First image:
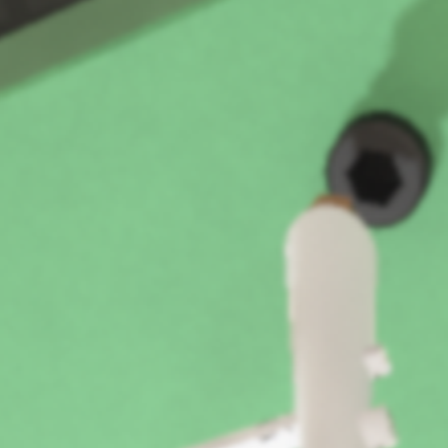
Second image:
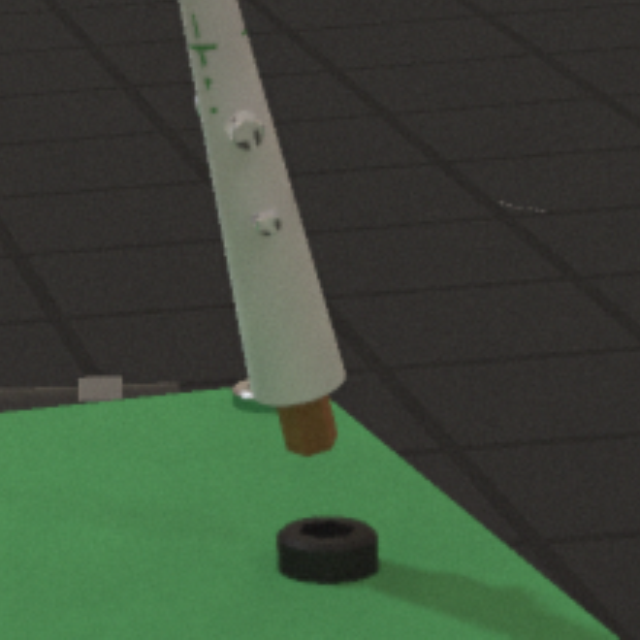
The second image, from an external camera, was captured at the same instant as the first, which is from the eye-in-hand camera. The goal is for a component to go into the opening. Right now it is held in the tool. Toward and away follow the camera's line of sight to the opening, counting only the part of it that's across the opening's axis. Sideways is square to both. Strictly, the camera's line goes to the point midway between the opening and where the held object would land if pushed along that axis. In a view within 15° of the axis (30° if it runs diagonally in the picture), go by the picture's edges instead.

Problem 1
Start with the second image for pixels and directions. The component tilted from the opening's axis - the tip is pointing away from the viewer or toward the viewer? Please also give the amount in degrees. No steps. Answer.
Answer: 12° away

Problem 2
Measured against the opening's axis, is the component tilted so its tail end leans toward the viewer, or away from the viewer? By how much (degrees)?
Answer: 12° toward

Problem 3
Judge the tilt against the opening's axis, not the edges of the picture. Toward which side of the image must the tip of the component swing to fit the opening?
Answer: Left

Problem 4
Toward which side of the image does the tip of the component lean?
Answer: Right

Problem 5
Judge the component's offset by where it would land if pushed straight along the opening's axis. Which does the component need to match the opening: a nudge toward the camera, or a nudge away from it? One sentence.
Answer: It needs a nudge toward the camera.

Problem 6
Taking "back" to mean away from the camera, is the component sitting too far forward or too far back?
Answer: too far back
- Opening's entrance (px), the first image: (374, 178)
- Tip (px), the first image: (330, 218)
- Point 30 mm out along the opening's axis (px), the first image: (263, 365)
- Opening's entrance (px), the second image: (326, 529)
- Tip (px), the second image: (312, 443)
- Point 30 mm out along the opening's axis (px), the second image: (305, 95)
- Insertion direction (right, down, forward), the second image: [0.07, 0.99, 0.14]
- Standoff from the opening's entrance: 5.5 mm
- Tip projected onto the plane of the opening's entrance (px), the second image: (316, 521)
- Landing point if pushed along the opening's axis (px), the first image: (348, 189)
